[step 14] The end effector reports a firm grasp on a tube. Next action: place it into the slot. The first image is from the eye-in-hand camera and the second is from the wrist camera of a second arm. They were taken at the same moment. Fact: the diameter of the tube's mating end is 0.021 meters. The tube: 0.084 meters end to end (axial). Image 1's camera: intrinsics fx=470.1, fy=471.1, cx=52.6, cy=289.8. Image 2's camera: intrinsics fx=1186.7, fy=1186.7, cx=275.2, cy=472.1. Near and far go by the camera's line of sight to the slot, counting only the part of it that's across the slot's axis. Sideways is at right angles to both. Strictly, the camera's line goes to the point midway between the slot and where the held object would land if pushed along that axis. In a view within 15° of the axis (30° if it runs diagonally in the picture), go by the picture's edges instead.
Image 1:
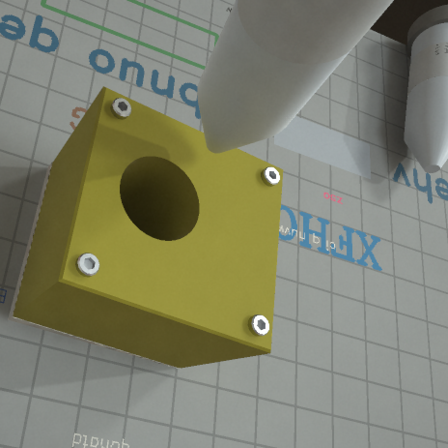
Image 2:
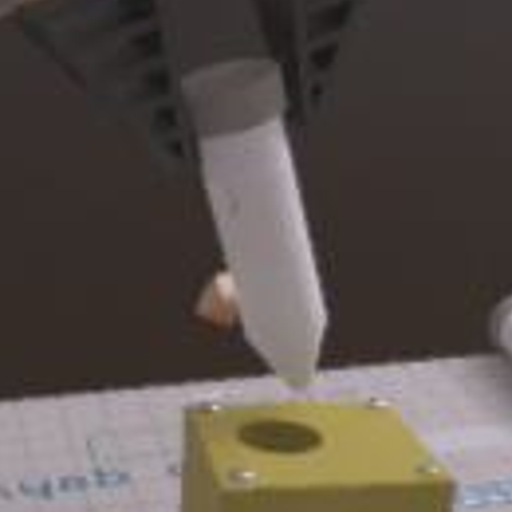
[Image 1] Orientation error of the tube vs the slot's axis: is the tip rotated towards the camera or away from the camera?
away
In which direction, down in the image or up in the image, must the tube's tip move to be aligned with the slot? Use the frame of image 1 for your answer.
down
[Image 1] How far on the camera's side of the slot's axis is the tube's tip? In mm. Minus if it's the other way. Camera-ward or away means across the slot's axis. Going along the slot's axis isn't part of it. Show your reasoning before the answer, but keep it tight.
Image 1: tip at (216, 144), slot at (160, 197)
Image 2: tip at (300, 387), slot at (279, 436)
Let g be the gap along the axis, d the offset away from image 1's camera, and s the offset downward in image 1
s ≈ -1.7 mm
In image 1 it looks 18.5 mm out along the axis: 0.66 g + 0.75 d + 0.01 s = 18.5
In image 2 it looks 13.6 mm out along the axis: 0.93 g + 0.35 d - 0.13 s = 13.6
Solving: g = 7.6 mm, d = 18.0 mm
Answer: -18.0
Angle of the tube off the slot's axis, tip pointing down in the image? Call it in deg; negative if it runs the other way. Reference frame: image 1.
11
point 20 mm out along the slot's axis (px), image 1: (211, 157)
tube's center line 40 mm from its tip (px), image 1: (296, 17)
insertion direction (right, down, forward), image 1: [-0.33, 0.25, 0.91]
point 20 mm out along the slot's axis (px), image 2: (285, 363)
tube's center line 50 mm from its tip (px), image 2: (258, 215)
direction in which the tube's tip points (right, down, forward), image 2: [0.22, 0.81, 0.55]
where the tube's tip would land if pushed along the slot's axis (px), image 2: (298, 413)
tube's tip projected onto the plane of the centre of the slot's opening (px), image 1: (198, 159)
